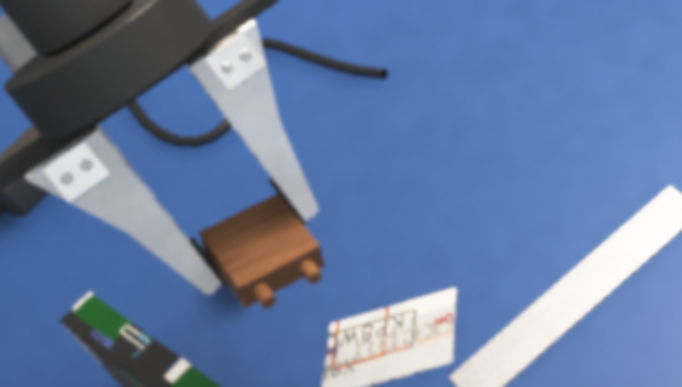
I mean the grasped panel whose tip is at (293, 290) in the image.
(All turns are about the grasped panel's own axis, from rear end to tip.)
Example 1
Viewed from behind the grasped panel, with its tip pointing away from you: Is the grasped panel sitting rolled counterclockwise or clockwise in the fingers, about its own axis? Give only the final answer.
Counterclockwise
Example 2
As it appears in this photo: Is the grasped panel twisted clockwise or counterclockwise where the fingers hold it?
Clockwise
